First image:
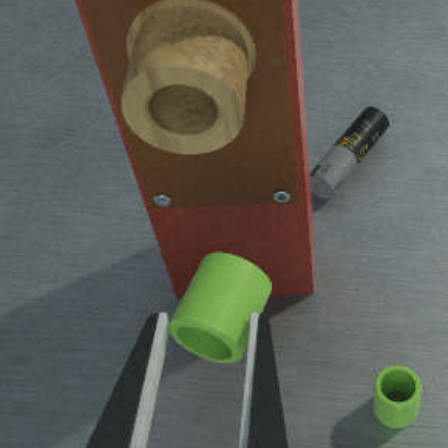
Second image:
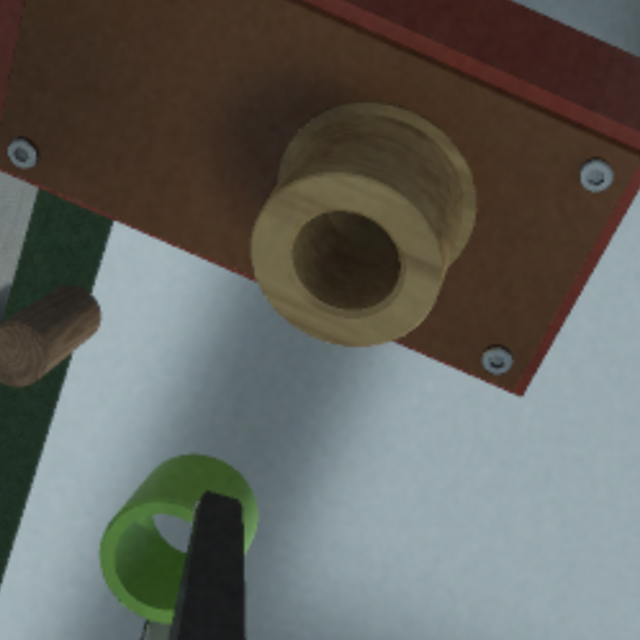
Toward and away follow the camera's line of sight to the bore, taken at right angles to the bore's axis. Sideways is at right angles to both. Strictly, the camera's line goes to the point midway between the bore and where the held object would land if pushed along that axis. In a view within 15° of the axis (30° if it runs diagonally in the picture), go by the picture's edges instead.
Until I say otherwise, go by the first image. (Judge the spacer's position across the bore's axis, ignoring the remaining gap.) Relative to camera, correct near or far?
Near

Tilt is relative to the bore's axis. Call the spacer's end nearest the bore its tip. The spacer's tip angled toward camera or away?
toward

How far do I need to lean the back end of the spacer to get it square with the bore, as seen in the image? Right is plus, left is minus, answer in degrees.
19°

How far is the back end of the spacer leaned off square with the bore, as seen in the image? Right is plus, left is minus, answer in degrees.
-19°

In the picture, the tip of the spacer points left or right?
right

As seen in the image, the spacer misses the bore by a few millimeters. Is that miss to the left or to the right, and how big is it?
To the right, 16 mm

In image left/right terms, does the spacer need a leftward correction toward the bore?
Yes
